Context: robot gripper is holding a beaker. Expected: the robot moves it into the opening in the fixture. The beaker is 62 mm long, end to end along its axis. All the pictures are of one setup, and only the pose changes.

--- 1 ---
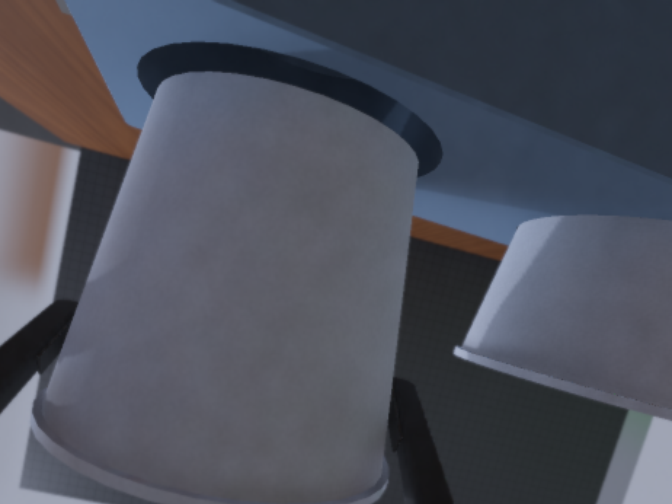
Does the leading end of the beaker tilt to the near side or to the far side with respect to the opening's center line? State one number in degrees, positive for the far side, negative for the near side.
0
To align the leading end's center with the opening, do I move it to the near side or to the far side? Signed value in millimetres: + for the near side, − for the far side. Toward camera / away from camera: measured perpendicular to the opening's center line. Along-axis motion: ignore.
0.0
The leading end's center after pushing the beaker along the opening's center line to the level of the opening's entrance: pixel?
[292, 130]

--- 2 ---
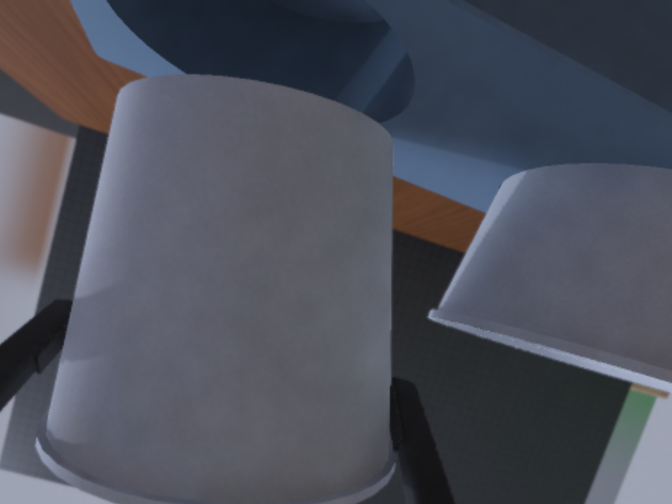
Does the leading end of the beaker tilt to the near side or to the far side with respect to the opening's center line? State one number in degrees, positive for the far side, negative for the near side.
-1
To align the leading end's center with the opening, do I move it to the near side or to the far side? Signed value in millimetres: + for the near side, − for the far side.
0.8
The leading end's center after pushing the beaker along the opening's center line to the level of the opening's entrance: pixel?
[279, 62]

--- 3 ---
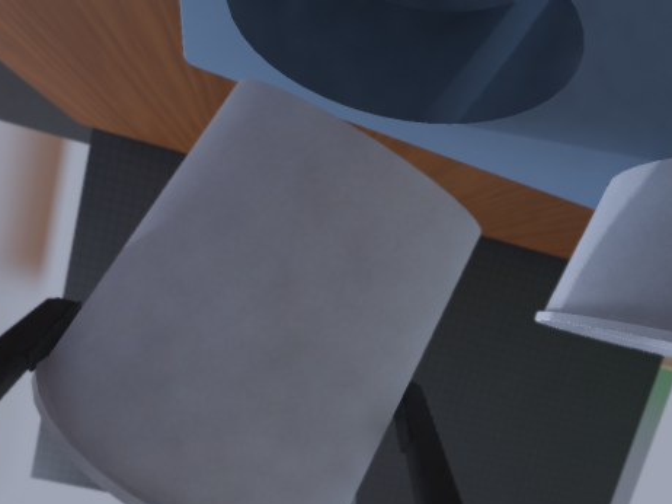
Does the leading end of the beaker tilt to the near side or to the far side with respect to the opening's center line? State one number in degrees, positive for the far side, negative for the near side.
-6
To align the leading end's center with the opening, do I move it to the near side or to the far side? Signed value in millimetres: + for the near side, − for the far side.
4.4
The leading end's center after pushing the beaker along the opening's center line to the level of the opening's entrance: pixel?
[386, 62]

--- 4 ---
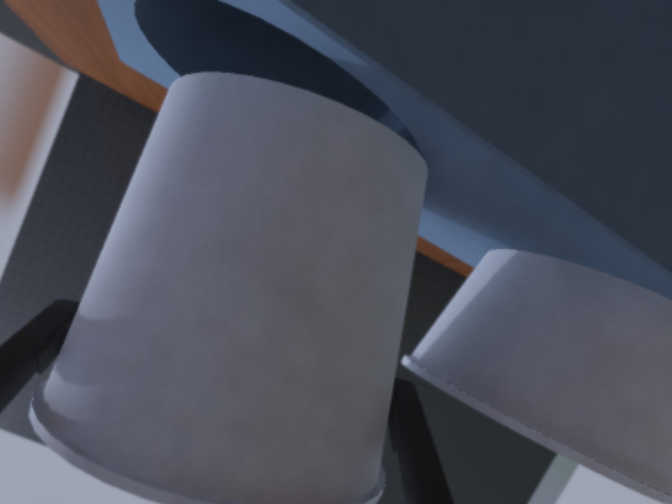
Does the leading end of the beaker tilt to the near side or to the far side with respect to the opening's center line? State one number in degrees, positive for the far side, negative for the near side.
2
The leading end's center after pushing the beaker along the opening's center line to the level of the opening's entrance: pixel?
[310, 122]

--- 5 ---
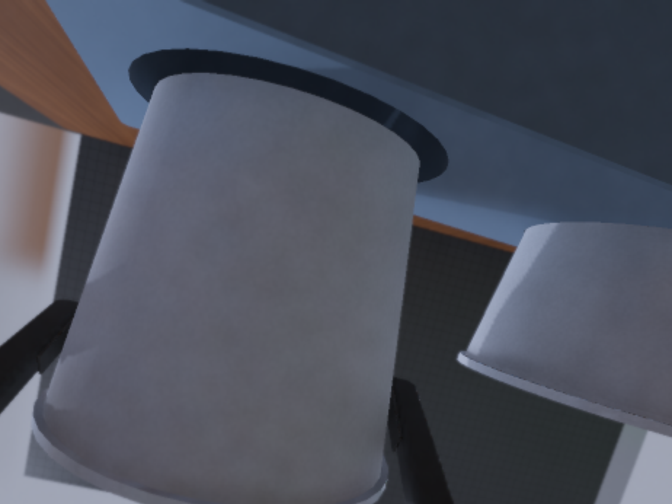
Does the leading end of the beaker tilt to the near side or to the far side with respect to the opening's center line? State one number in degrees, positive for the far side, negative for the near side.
0
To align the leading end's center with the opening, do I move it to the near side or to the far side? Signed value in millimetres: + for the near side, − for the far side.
2.9
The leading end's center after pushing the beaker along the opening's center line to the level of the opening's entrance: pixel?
[290, 138]

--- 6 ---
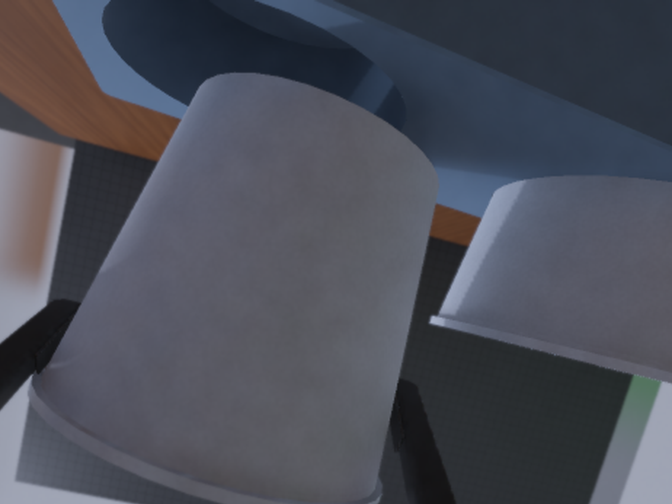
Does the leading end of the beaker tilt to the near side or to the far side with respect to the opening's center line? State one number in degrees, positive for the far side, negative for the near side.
4
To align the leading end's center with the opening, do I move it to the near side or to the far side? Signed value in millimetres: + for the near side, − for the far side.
0.0
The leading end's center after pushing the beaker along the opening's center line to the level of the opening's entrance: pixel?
[328, 110]

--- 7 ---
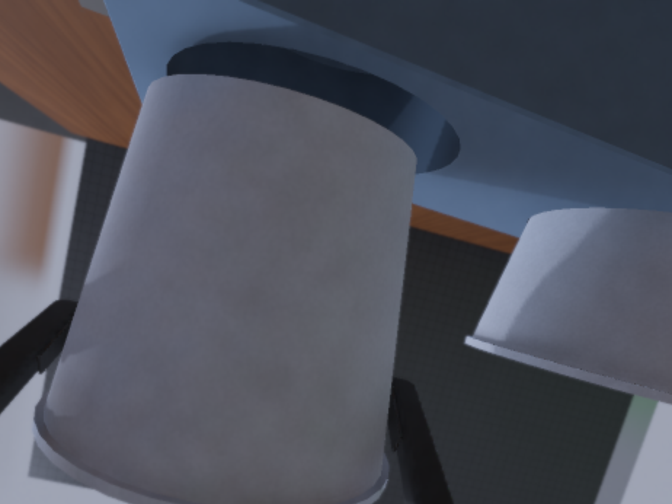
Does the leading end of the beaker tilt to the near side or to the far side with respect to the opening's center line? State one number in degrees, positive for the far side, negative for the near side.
-2
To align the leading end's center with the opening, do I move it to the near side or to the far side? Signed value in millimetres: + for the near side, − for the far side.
-5.2
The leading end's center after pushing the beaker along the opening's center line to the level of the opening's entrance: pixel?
[292, 109]

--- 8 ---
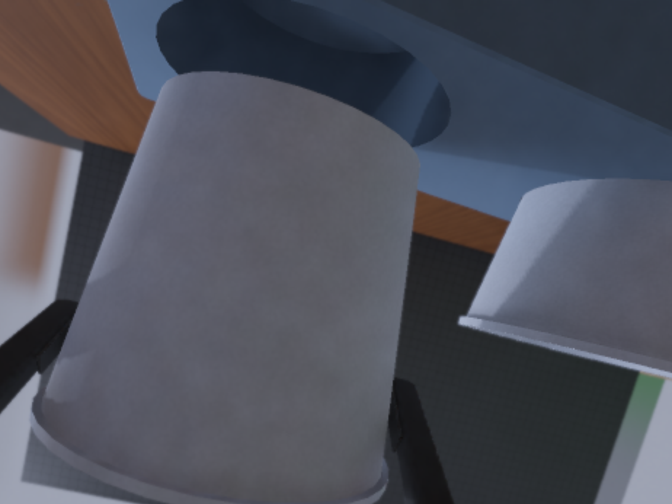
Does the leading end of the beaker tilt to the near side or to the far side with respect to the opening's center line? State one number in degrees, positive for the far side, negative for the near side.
0
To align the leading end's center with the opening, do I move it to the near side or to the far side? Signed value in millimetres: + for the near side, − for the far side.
-3.4
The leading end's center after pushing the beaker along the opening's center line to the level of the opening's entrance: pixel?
[305, 86]
